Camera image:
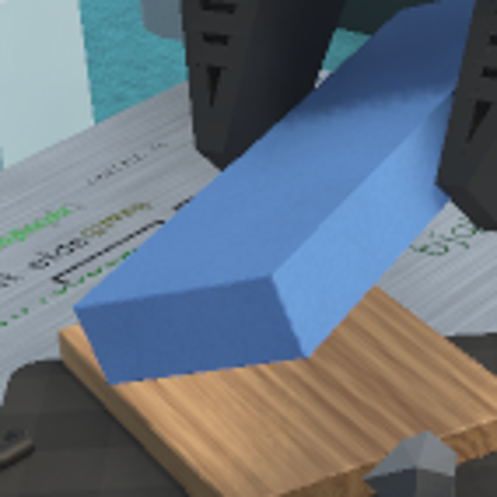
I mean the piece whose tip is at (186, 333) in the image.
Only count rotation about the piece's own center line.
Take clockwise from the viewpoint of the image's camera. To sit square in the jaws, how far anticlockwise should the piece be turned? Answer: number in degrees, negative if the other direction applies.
-18
